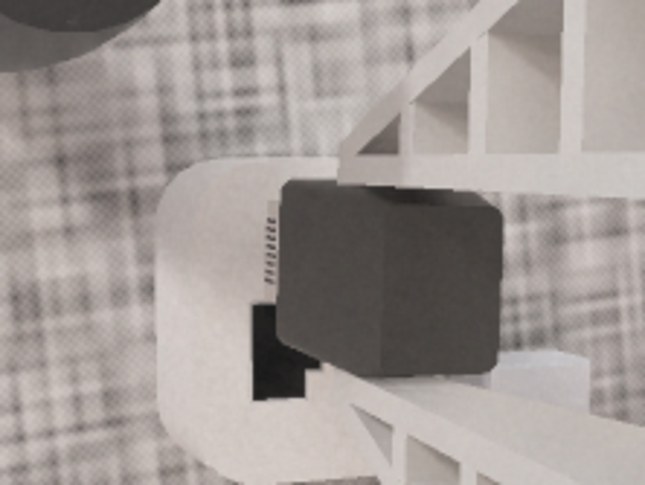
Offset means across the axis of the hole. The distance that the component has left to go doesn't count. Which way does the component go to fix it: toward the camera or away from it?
Away from the camera, 4 mm.
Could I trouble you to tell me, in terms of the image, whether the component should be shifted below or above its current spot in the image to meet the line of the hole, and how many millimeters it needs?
Below, 12 mm
